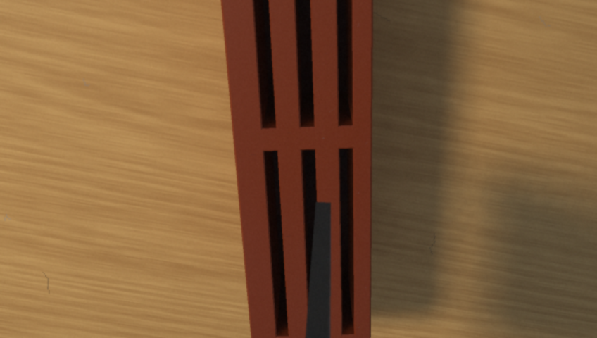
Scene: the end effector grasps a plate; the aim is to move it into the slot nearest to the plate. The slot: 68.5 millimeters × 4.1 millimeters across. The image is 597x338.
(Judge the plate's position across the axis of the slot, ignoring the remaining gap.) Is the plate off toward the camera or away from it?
away
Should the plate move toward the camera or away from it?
toward
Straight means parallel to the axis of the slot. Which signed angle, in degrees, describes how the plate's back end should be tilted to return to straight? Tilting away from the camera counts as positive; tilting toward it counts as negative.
+5°
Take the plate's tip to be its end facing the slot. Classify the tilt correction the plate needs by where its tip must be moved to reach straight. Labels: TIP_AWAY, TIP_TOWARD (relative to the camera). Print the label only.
TIP_TOWARD
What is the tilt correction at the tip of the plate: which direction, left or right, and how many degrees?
Left, 2°
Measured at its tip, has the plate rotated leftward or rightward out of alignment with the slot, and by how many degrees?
Rightward, 2°
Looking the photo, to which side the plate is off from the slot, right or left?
Right
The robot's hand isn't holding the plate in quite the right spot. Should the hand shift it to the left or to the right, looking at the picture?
It should shift it to the left.
